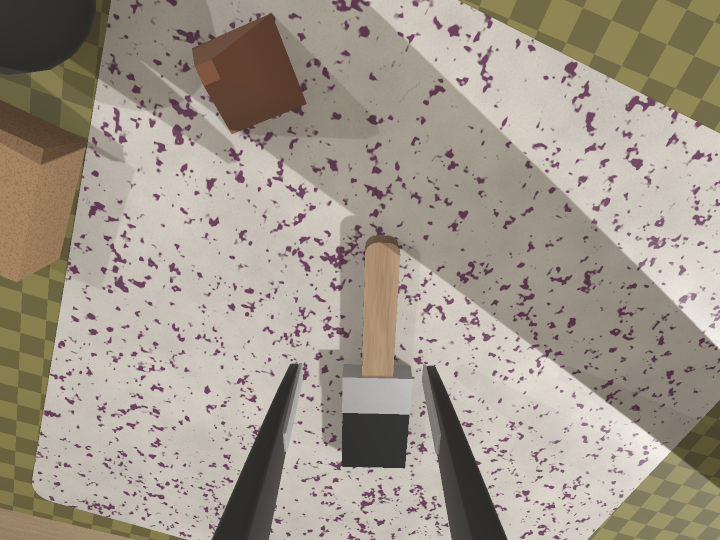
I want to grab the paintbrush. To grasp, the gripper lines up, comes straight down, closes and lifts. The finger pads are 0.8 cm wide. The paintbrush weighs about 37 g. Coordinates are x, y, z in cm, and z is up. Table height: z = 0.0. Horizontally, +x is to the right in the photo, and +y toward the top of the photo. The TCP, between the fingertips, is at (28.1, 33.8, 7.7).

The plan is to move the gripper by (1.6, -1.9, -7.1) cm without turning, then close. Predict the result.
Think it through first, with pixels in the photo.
Open fingertips: (349, 322) and (433, 323)
Their height above the table: 0.6 cm
Way in: clear.
The fingers overlap it by 0.6 cm from their tips.
Width at the pads: 1.8 cm
Once gripped, the pads press on it about 5° from head-on.
Weight: about 37 g
Center of mass: (376, 379), 3.9 cm horizontally from the middle of where it's gripped
The pads can hold that.
Answer: It's held firmly, and lifts cleanly.

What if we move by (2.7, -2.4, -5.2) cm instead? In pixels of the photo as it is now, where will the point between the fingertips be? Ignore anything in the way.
(413, 349)

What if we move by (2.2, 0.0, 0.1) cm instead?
(419, 373)

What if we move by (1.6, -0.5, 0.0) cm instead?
(402, 381)

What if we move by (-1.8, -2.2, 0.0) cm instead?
(319, 414)
